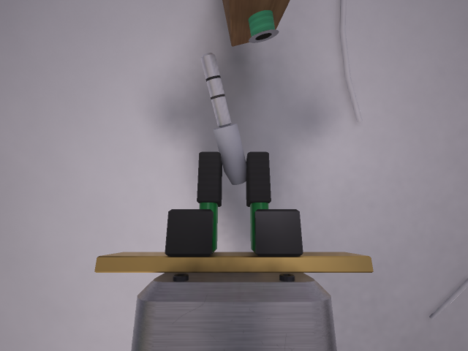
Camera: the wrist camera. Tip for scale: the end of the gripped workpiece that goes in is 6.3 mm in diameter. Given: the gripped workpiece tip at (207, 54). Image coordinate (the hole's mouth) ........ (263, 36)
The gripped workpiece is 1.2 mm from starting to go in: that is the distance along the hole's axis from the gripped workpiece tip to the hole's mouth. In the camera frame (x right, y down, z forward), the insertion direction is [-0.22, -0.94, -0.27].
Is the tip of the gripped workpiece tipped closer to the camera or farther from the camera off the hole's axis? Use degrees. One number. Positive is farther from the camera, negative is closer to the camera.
0

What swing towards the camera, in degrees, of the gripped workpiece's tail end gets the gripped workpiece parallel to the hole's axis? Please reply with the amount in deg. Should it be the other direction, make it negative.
0

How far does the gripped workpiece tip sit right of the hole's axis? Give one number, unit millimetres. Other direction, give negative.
-23.9

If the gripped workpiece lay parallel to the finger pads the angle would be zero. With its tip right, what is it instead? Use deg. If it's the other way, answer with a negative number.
-14

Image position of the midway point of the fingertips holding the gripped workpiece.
(234, 158)

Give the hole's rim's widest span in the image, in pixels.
17 px

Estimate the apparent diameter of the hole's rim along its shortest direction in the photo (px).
5 px

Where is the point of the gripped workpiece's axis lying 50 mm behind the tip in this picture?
(235, 167)

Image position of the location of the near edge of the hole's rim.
(264, 33)

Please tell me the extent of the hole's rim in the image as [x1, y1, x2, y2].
[255, 32, 271, 40]

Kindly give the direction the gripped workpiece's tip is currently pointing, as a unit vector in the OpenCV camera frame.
[-0.23, -0.93, -0.27]

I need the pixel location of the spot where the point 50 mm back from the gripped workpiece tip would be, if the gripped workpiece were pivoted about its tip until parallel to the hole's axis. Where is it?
(233, 168)

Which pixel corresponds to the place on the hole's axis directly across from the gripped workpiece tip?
(264, 39)

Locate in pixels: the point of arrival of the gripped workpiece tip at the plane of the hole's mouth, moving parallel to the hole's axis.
(206, 51)

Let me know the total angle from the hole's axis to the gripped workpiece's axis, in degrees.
1°
